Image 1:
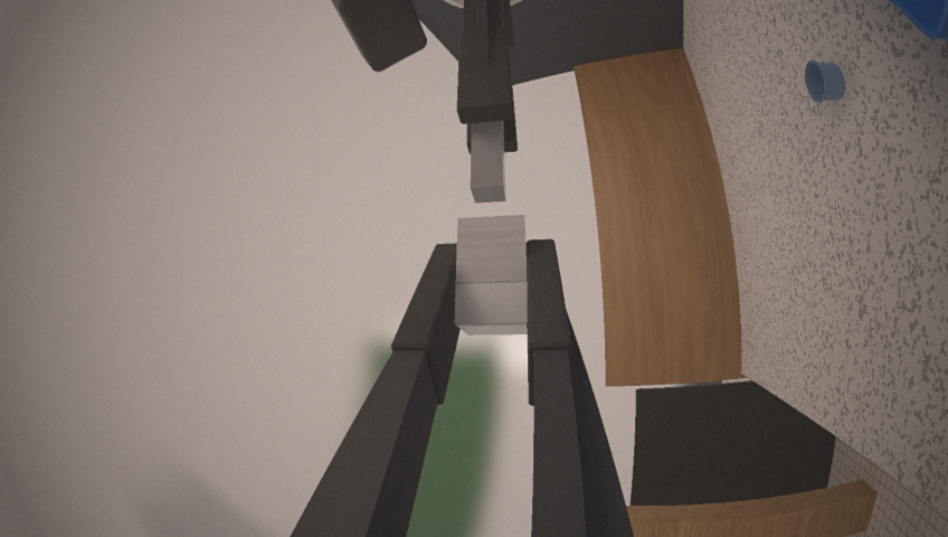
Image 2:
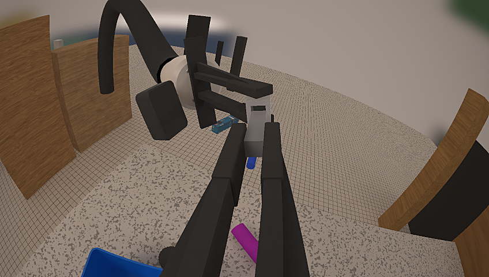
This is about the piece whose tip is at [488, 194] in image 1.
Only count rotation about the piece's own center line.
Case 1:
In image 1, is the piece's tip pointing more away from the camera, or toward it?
Toward
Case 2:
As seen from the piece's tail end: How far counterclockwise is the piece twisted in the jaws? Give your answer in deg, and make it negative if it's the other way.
0
